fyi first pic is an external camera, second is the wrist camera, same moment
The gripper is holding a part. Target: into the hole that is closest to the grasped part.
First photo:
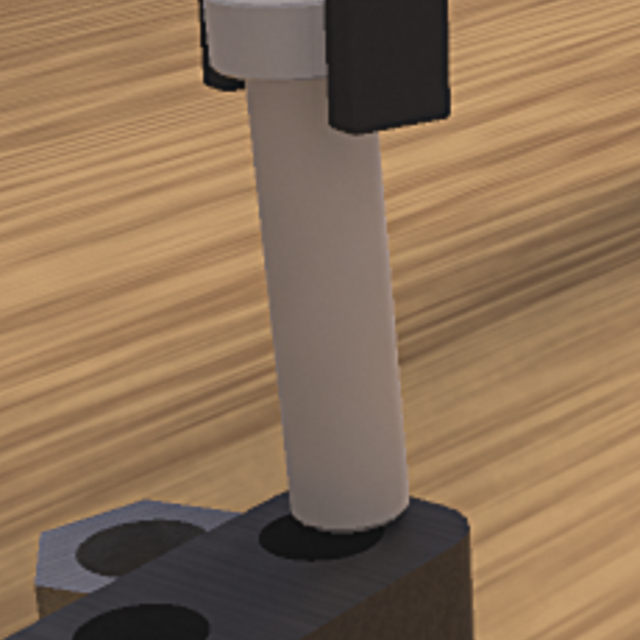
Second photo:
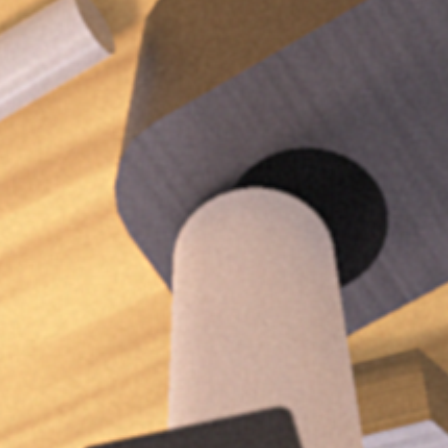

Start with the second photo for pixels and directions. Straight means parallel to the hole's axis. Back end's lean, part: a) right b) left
a

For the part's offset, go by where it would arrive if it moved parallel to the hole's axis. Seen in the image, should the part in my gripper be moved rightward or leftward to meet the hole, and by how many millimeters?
Rightward, 6.2 mm

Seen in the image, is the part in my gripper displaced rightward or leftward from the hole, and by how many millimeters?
Leftward, 6.2 mm

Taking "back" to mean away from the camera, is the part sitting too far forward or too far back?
too far back

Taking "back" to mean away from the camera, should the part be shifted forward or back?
forward
